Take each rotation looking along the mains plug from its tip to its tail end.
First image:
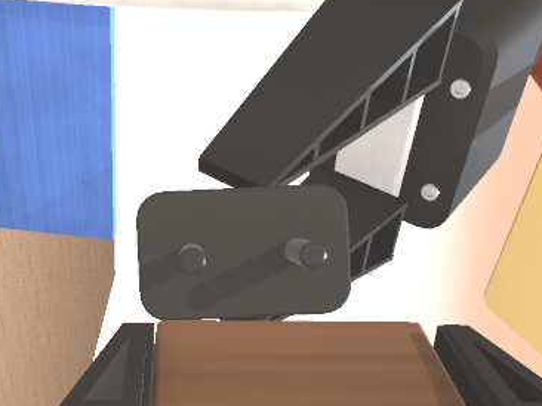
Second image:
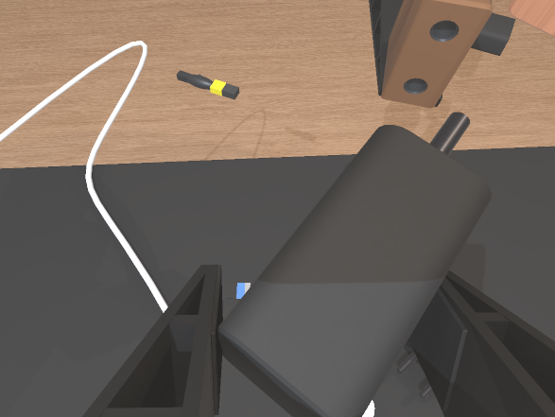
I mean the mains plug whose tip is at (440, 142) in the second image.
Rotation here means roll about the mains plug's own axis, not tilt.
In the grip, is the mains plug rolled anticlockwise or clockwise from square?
Anticlockwise
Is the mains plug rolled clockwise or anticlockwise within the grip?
Anticlockwise
